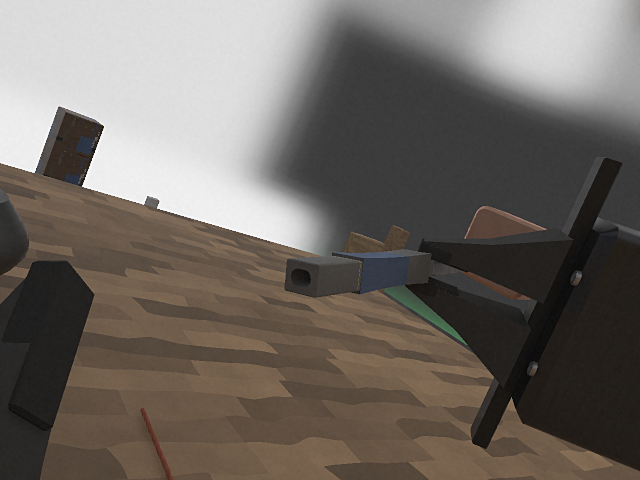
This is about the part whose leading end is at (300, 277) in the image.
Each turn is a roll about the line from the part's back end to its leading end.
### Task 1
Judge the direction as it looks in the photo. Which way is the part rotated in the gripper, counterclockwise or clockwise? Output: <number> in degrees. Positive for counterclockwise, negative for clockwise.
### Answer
16
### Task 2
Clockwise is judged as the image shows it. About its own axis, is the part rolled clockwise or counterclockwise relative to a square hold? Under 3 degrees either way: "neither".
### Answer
Counterclockwise
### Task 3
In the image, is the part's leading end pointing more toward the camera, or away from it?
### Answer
Toward
